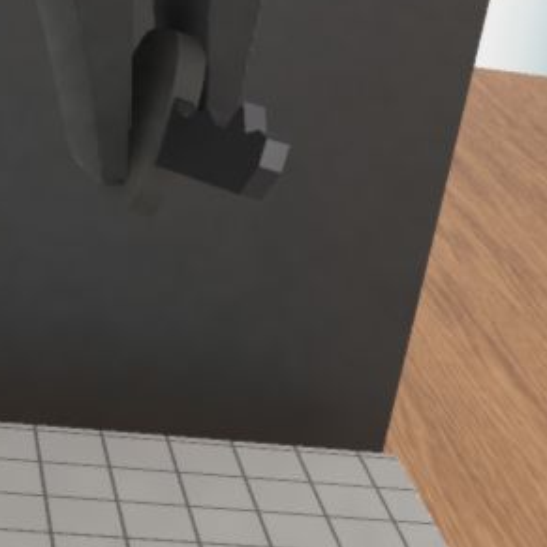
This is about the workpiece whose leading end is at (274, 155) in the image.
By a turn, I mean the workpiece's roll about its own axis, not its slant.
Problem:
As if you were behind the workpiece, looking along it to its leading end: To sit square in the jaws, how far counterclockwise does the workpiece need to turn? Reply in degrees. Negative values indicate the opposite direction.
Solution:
-20
